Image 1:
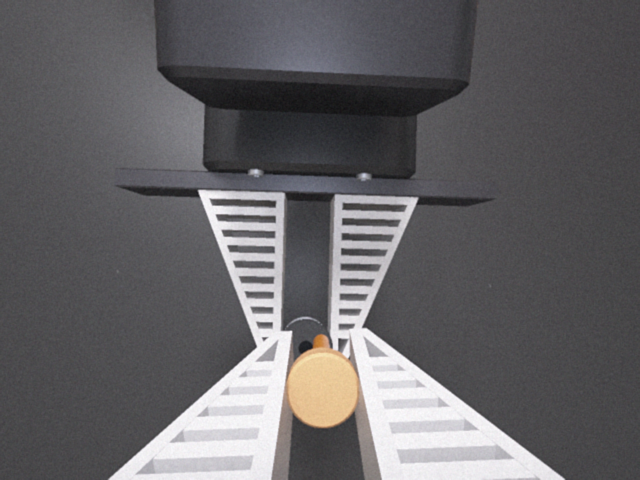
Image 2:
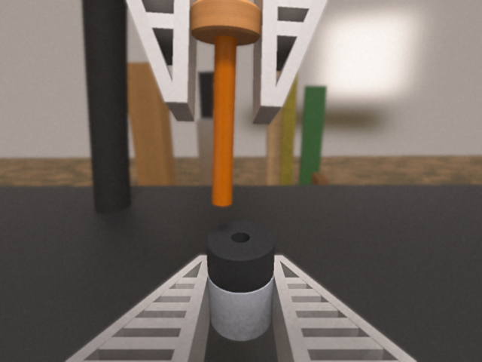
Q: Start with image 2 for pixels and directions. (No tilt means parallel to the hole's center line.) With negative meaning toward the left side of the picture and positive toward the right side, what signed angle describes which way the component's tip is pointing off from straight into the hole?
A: -3°

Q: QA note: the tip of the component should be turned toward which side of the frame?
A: Right

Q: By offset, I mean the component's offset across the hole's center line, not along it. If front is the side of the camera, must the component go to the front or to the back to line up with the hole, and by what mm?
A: To the back, 3 mm.

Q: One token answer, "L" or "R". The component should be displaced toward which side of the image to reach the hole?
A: R

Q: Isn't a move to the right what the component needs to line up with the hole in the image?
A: Yes

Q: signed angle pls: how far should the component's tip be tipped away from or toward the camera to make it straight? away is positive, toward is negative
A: +7°

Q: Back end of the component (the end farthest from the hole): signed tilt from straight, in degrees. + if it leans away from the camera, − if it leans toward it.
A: 7°

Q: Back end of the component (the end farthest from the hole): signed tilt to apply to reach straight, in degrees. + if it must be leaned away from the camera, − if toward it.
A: -7°
